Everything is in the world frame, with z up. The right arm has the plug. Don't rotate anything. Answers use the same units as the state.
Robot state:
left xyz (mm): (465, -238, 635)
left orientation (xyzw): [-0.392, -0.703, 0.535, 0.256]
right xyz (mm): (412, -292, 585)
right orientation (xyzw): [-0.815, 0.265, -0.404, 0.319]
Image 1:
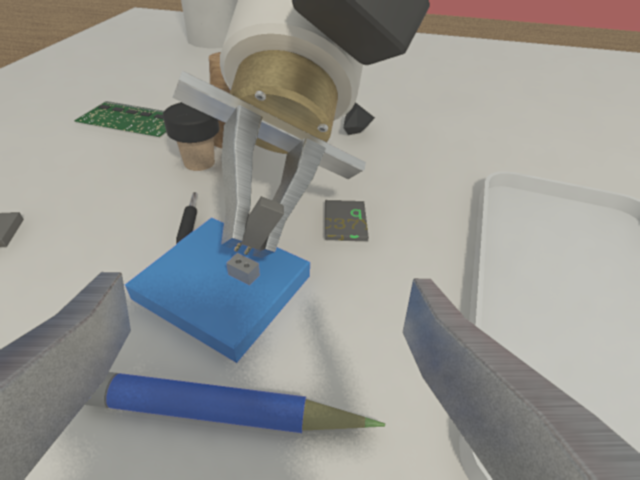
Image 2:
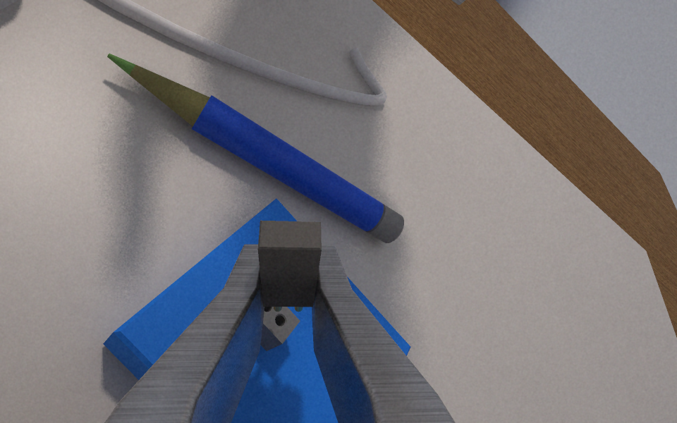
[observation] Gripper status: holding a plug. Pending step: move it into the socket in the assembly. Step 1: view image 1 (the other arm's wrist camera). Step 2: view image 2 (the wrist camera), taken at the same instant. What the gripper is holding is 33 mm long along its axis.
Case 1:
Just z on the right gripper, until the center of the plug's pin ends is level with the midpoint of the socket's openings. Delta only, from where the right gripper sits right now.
(0, 0, -7)
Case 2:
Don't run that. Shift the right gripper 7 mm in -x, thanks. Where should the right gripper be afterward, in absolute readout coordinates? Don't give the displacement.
(405, -292, 585)
